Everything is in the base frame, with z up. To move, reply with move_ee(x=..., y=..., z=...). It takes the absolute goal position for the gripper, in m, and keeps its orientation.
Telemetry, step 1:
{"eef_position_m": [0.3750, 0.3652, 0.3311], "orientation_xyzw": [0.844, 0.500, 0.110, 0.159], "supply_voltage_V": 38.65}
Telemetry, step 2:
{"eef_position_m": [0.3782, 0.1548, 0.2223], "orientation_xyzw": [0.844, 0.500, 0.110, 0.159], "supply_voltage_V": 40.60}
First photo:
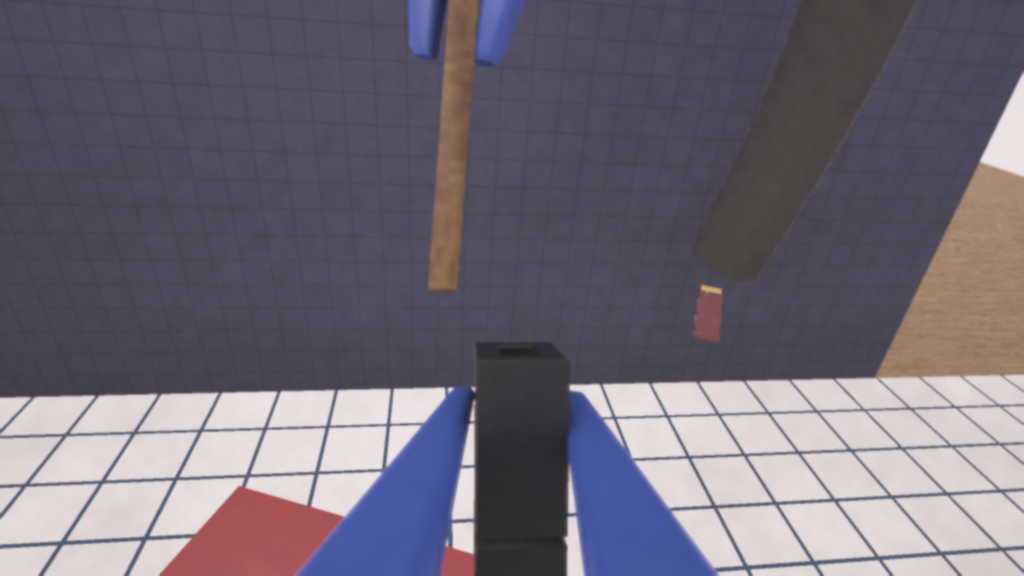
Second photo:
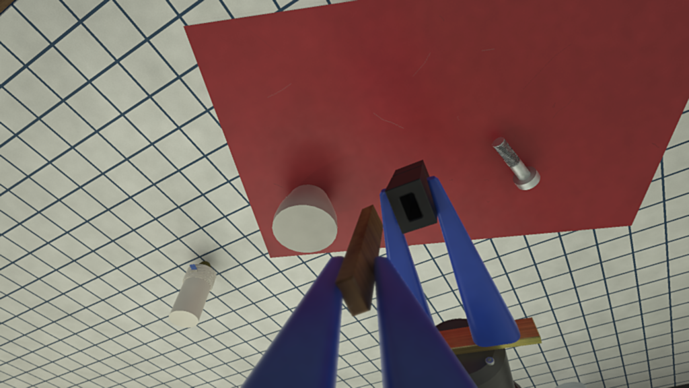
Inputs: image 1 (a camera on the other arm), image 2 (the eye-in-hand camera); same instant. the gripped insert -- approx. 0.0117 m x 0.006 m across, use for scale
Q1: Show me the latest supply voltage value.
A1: 40.60 V

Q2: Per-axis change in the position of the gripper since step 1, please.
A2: [0.0032, -0.2104, -0.1088]

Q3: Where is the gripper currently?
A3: [0.3782, 0.1548, 0.2223]

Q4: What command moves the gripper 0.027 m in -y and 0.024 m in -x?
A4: move_ee(x=0.3542, y=0.1278, z=0.2223)
